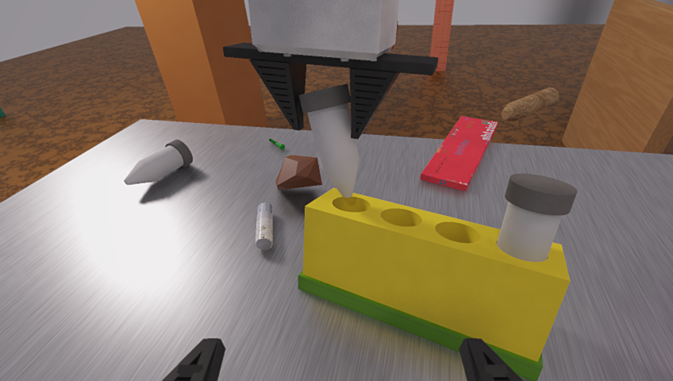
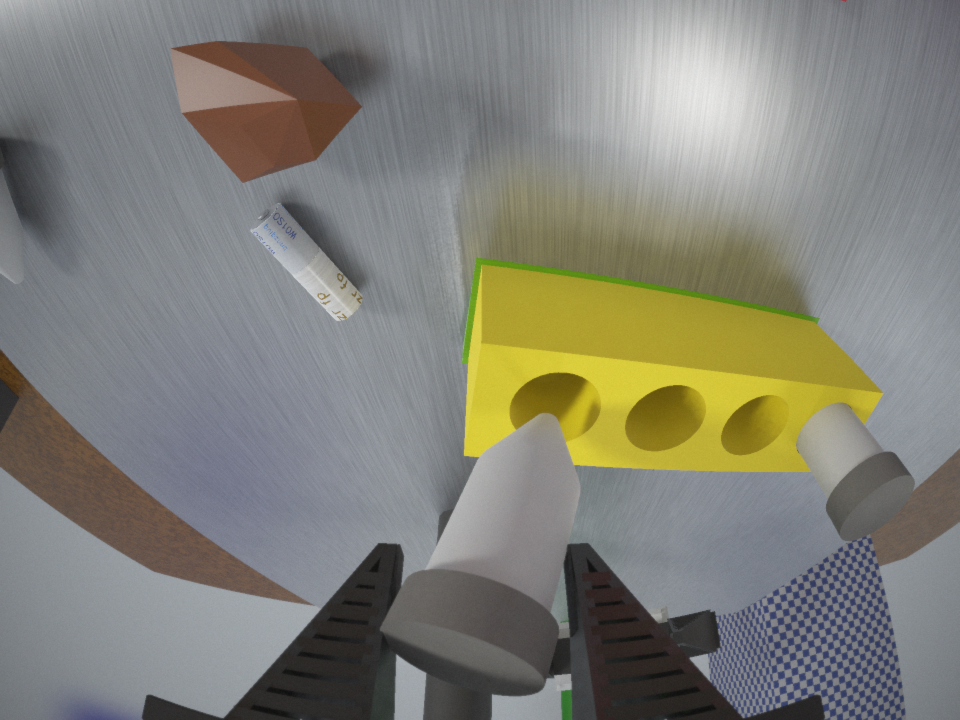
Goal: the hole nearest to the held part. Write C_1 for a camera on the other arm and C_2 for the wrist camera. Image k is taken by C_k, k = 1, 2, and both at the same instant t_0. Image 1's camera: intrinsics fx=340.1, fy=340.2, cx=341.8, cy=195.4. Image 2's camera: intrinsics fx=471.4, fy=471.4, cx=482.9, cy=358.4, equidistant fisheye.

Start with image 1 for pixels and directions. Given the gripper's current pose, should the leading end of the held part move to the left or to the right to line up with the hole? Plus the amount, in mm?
right, 3.0 mm
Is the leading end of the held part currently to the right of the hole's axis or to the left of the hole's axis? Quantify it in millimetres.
left, 3.0 mm
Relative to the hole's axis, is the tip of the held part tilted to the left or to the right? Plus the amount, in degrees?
right, 17°
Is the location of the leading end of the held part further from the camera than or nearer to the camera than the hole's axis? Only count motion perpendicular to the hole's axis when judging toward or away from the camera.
further
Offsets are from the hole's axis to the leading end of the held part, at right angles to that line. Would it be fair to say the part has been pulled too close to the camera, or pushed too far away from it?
pushed
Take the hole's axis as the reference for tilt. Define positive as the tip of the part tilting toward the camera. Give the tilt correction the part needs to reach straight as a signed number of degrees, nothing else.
-5
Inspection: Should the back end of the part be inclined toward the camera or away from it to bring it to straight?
The back end should be inclined 5° toward the camera.
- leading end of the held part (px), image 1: [347, 196]
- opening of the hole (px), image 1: [351, 203]
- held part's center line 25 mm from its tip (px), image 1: [339, 161]
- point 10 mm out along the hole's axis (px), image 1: [352, 190]
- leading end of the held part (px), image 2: [547, 422]
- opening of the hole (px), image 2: [555, 410]
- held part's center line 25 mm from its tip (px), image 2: [525, 485]
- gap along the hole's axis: 5.3 mm
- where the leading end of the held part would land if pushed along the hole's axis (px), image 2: [545, 410]
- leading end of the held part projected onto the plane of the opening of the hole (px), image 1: [347, 203]
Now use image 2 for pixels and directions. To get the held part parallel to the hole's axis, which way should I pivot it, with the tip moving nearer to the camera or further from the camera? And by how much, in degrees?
nearer, 4°
